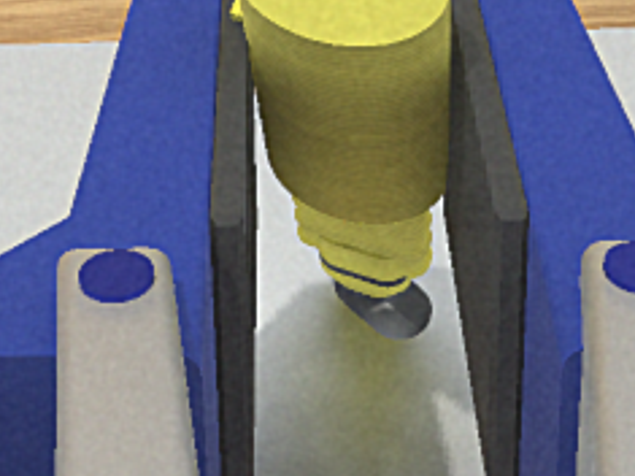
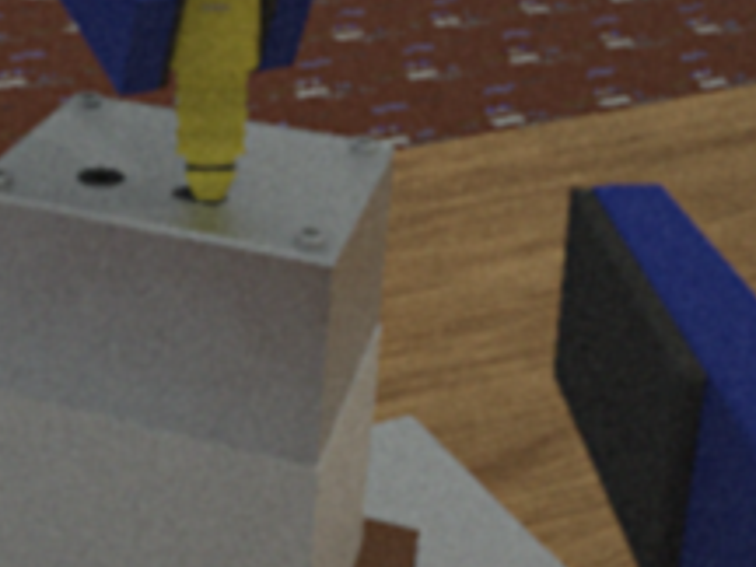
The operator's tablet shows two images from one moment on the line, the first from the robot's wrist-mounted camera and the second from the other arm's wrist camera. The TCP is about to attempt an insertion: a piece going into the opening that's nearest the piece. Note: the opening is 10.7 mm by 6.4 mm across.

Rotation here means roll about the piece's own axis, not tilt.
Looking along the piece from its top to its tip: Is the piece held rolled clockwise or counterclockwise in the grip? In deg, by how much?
Clockwise, 21 degrees
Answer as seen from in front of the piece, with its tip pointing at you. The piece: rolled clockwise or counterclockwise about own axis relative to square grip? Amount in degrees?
Counterclockwise, 21 degrees
